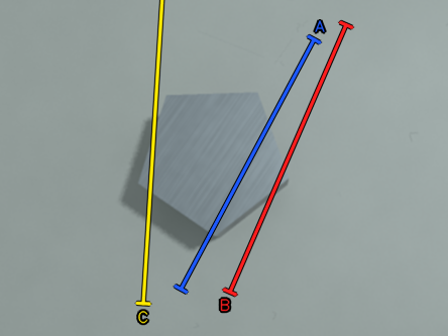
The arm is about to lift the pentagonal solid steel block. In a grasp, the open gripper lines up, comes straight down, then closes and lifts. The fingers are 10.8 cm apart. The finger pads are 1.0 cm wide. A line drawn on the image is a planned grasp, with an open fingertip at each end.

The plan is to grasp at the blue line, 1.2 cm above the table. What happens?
It's held firmly, and lifts cleanly.
